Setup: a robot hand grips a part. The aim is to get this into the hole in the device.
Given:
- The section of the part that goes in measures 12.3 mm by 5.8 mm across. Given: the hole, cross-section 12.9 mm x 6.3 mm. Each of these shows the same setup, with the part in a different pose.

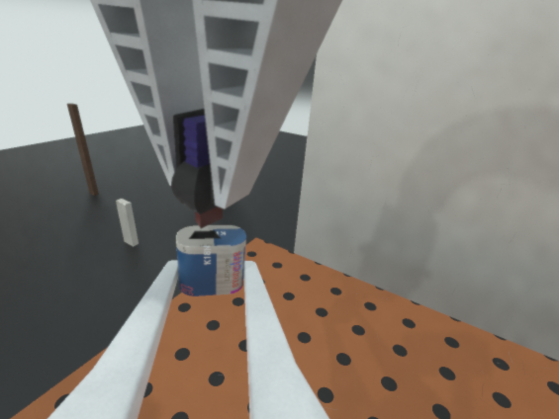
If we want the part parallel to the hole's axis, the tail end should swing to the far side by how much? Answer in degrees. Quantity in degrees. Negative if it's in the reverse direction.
5
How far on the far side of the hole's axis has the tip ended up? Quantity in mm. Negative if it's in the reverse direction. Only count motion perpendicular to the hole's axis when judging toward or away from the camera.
2

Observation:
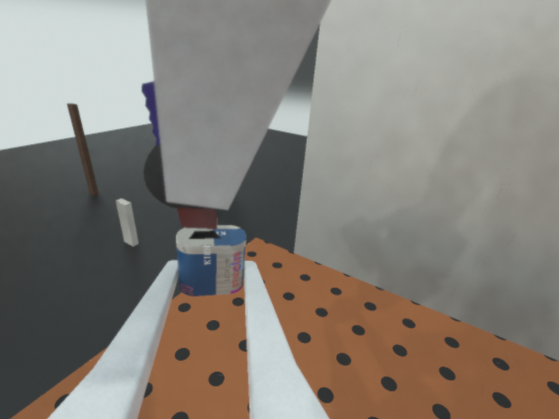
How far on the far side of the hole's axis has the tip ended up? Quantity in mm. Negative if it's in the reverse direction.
-25

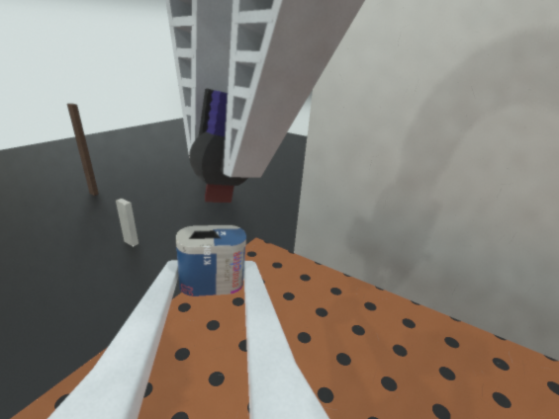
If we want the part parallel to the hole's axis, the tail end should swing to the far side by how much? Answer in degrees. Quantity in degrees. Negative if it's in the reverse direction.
-8
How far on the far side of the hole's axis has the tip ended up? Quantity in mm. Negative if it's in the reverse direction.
7

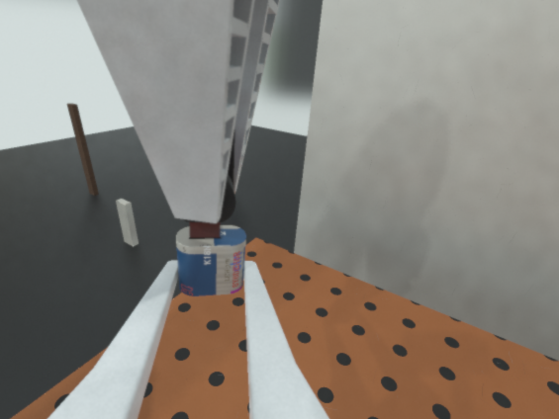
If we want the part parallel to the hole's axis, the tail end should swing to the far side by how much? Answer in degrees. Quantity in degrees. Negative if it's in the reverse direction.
0
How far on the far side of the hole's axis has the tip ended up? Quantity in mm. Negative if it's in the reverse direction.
0

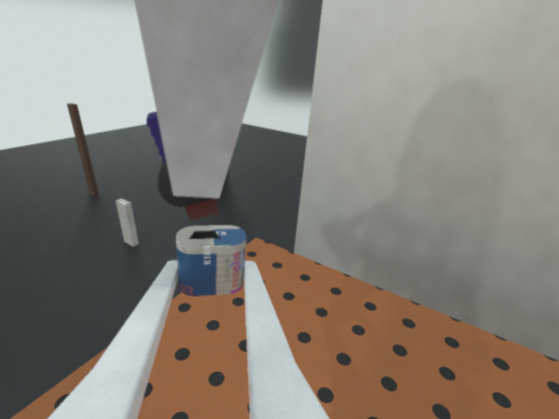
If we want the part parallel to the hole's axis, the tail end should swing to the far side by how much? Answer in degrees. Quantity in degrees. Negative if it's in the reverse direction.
7
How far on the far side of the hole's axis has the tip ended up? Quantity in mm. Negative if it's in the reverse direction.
2

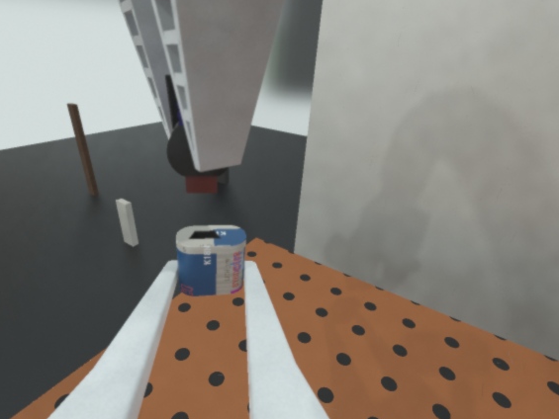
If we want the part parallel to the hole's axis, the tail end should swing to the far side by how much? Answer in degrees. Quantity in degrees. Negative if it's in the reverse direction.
2
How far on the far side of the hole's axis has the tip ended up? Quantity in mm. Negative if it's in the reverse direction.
6
